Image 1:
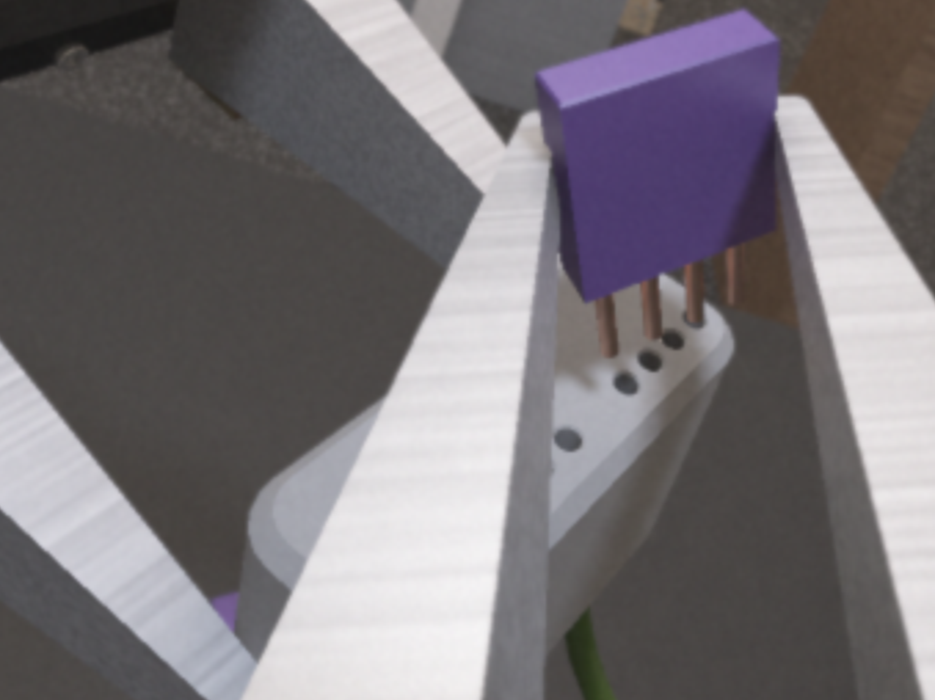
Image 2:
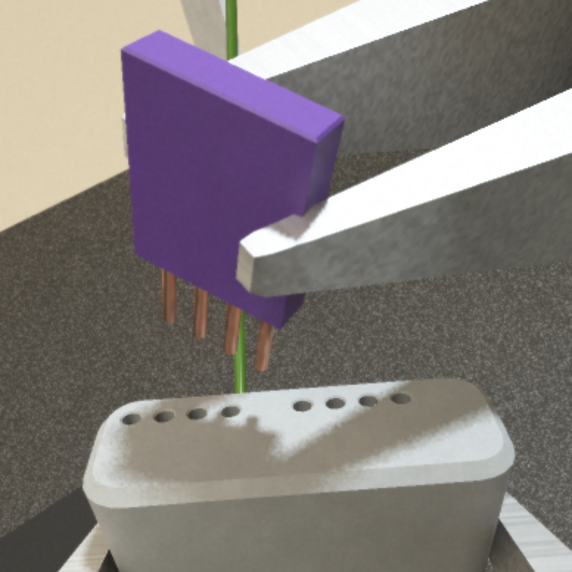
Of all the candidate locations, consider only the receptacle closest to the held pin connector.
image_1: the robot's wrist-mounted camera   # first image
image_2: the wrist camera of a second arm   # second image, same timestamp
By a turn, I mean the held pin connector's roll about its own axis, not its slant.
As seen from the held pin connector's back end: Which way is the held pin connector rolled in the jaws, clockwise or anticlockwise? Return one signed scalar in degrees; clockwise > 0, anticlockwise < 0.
-25
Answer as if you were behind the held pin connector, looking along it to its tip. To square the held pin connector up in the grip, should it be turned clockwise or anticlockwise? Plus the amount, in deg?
clockwise, 25°
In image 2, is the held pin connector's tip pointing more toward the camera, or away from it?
away
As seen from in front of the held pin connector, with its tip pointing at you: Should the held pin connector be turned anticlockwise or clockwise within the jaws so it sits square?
anticlockwise
